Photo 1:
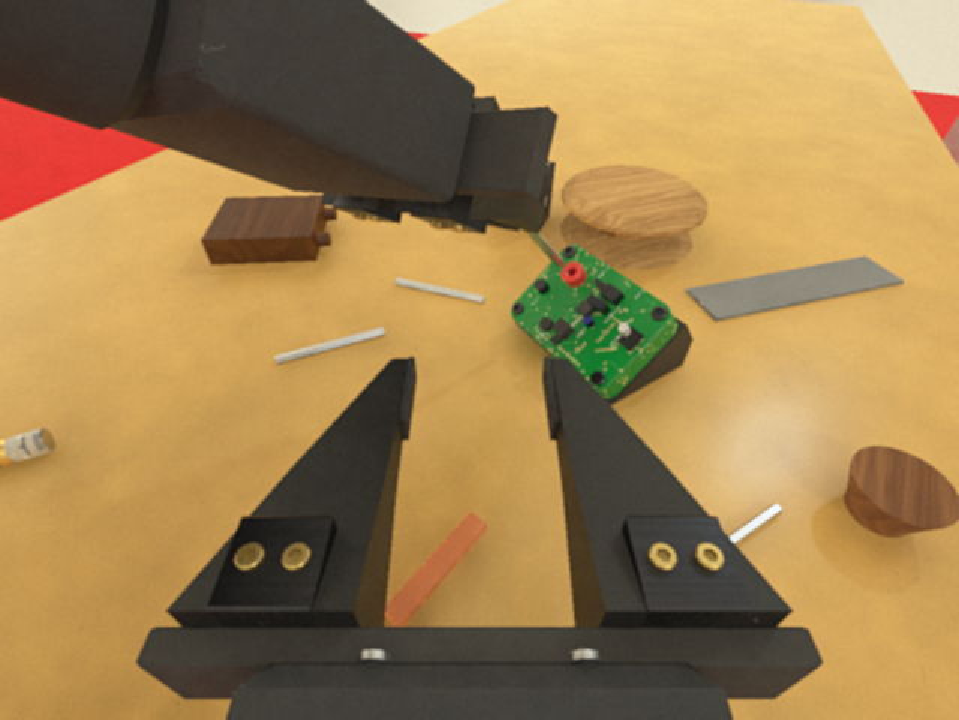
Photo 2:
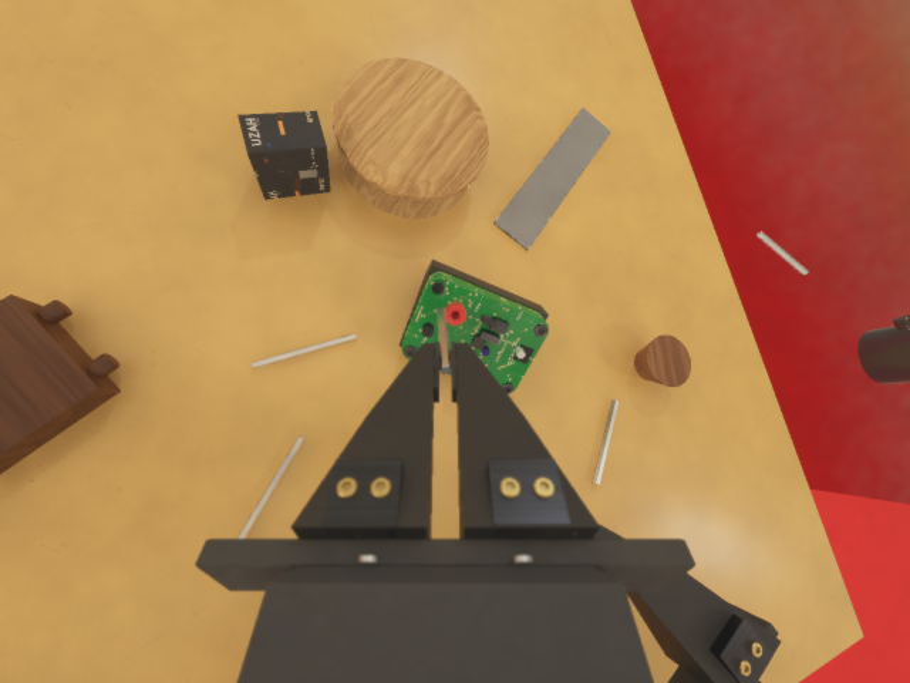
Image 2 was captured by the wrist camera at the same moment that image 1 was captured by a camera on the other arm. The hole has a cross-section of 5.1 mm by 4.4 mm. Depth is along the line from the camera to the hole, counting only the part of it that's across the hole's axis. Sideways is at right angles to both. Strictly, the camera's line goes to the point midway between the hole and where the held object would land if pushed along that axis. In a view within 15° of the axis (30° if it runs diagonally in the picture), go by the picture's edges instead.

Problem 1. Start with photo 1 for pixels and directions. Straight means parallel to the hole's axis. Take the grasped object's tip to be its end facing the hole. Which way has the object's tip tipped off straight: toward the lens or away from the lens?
Away from the lens, by 4°.
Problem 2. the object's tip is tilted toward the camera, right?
no
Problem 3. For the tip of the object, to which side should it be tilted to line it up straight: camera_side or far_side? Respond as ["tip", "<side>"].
["tip", "camera_side"]
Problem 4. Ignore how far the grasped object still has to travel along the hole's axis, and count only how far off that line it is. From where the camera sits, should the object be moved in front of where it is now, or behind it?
in front
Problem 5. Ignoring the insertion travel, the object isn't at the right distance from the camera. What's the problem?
It's too far from the camera.
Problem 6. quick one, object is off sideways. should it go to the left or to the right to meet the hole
to the right
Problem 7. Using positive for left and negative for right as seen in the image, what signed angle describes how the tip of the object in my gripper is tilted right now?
-3°
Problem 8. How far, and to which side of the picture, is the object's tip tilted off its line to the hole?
3° to the right
